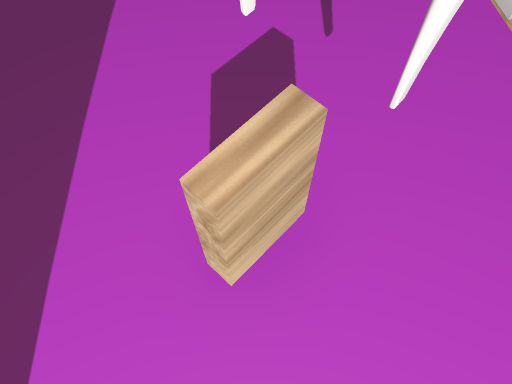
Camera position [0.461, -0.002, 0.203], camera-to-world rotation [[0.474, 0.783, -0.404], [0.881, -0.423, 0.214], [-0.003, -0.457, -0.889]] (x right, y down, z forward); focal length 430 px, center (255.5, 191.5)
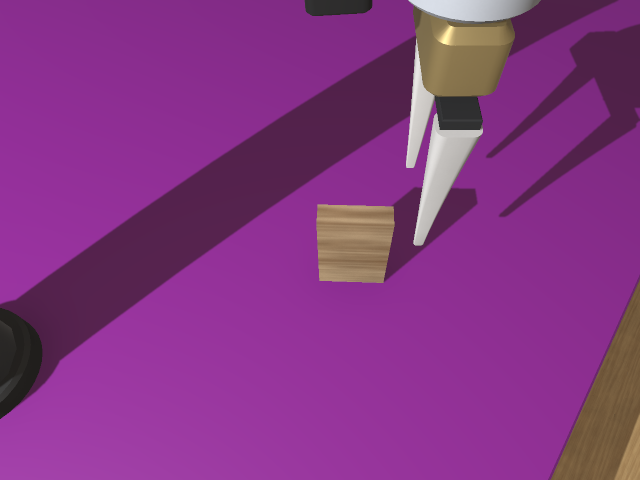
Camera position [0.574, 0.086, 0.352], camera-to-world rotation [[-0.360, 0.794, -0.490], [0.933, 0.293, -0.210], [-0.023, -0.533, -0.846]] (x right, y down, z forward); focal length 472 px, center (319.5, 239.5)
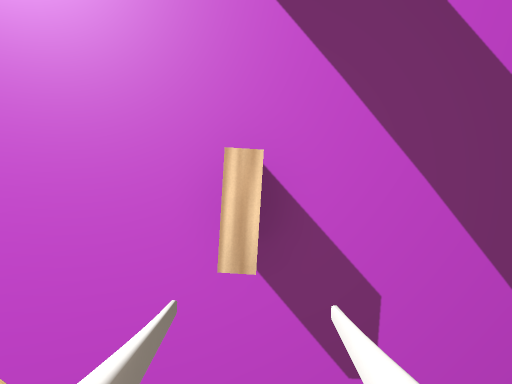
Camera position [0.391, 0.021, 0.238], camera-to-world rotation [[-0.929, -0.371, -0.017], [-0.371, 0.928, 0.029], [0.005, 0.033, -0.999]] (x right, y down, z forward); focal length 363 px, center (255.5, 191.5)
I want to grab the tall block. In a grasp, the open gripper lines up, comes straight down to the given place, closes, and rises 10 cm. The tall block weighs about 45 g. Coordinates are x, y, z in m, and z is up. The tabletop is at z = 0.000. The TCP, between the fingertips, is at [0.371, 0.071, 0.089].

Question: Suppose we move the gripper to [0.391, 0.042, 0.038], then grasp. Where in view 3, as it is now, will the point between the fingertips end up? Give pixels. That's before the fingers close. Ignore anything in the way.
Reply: [239, 216]

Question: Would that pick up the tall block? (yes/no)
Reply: yes

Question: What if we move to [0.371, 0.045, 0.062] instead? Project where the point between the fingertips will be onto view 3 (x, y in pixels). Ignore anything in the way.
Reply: [273, 240]

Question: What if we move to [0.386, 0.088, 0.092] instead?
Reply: [204, 338]

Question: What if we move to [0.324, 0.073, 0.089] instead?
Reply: [356, 355]

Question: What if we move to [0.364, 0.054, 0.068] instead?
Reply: [281, 266]

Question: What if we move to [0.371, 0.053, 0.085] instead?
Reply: [269, 268]

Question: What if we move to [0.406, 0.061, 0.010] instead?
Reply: [207, 230]

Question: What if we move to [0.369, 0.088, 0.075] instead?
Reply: [243, 335]

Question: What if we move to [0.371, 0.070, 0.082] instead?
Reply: [254, 302]
